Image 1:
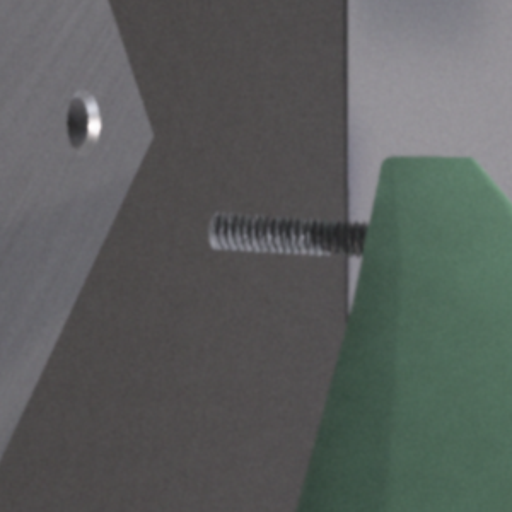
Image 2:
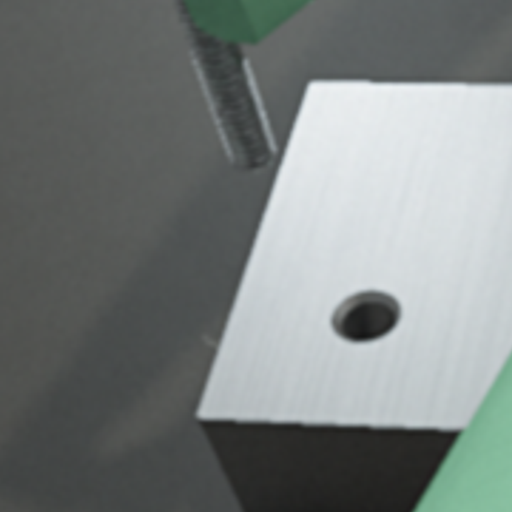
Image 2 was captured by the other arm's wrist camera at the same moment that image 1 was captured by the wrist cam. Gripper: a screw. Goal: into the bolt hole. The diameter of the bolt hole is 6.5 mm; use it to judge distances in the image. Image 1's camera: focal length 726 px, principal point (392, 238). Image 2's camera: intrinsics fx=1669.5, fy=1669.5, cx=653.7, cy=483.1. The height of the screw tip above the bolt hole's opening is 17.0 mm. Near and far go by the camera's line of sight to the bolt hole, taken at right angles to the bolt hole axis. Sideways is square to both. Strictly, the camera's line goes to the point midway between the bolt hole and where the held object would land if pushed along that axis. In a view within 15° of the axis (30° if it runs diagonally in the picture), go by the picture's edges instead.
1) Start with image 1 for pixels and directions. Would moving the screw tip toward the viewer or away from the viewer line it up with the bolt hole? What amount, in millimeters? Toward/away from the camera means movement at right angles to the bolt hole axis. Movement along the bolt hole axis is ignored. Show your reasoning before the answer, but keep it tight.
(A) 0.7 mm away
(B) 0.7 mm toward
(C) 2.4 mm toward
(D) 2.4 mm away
Image 1: leading end at (214, 230), bolt hole at (84, 123)
Image 2: leading end at (254, 158), bolt hole at (366, 316)
Let g be the gap along the axis, d the offset away from image 1's camera, and s the offset downward in image 1
s ≈ 12.5 mm
In image 1 it looks 15.9 mm out along the axis: 0.89 g + 0.46 d - 0.03 s = 15.9
In image 2 it looks -6.2 mm across the axis (right is positive): -0.95 d - 0.31 s = -6.2
Solving: g = 17.0 mm, d = 2.4 mm
Answer: C
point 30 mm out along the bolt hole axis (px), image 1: (316, 140)
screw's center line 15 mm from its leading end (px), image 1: (328, 237)
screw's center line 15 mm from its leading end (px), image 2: (216, 50)
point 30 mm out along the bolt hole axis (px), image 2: (301, 115)
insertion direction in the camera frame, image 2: [0.08, 0.59, 0.81]
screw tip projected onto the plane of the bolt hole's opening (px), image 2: (293, 266)
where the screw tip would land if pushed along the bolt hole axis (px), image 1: (88, 220)
